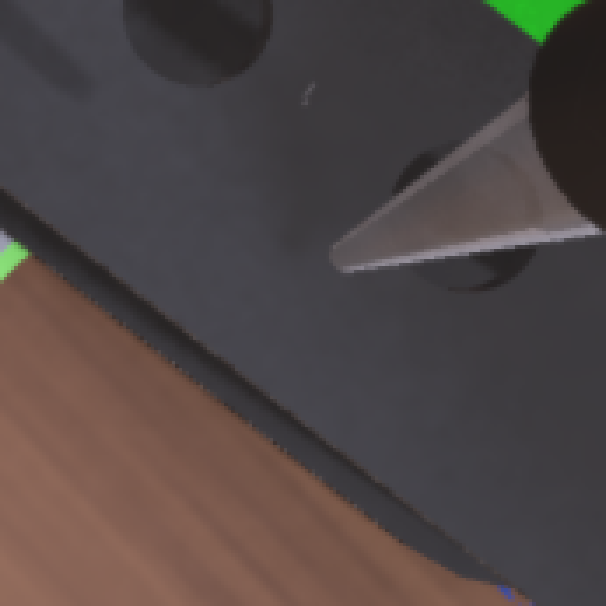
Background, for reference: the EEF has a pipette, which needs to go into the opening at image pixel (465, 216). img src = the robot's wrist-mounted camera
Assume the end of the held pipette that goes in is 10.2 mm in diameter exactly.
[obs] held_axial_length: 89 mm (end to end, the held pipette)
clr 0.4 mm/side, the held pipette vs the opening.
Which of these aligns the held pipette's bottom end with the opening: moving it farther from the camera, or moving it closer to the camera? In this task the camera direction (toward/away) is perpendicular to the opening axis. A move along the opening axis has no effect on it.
Farther

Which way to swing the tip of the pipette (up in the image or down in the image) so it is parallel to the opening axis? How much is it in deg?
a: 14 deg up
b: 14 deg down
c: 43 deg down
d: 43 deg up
a

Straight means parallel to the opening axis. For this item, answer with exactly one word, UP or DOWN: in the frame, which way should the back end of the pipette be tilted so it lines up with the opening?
DOWN

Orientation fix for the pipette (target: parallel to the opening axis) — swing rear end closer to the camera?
Yes

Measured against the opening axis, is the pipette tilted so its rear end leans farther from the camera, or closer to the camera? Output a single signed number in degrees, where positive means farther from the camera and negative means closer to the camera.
5

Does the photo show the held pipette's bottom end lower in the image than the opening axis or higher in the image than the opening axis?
Lower

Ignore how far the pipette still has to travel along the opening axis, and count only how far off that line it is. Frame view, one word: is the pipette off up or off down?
down

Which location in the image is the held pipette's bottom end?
(344, 256)

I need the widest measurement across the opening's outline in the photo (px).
156 px

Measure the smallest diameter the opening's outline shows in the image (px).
148 px

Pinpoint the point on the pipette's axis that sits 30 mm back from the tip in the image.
(566, 162)

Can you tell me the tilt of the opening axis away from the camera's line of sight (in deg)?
20 deg

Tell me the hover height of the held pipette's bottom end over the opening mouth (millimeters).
10.1 mm

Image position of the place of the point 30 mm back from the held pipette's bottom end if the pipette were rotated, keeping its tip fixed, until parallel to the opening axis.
(513, 289)

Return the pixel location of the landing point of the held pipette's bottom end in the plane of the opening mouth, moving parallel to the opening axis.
(300, 248)
